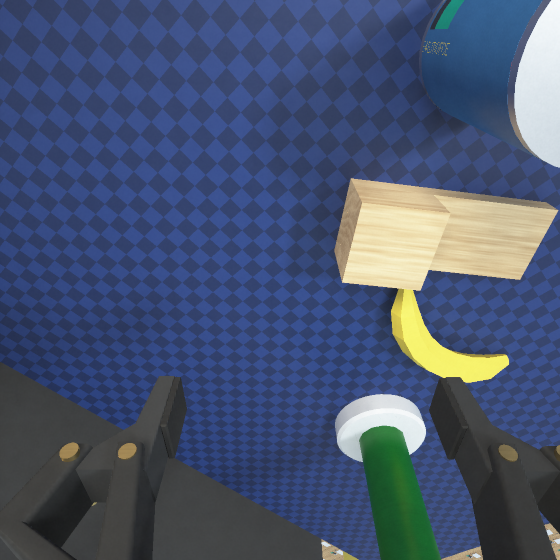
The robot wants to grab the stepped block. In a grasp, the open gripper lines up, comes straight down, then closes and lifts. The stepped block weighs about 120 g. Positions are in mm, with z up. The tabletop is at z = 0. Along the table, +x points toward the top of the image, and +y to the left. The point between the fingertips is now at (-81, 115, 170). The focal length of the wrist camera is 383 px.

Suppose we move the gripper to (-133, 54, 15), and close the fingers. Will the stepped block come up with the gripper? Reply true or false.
false
